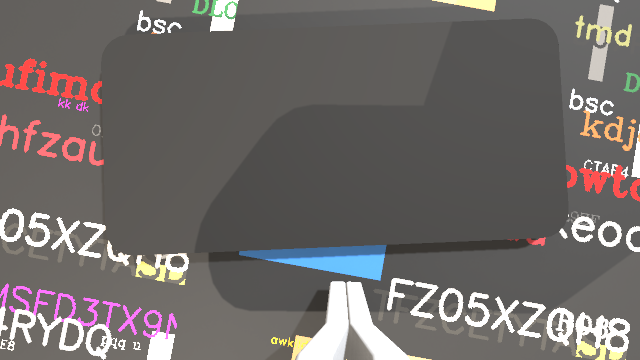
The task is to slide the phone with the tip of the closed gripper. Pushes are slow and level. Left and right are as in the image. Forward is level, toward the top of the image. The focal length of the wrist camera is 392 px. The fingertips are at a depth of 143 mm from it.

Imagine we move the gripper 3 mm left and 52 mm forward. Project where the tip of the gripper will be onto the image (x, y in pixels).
[337, 160]

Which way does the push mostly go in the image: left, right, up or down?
up

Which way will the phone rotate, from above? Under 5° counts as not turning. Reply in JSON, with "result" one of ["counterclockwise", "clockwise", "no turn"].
{"result": "no turn"}

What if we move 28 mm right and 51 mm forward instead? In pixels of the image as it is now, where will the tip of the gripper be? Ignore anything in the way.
[421, 163]

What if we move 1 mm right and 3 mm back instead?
[348, 310]

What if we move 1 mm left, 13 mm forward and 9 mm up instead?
[342, 270]
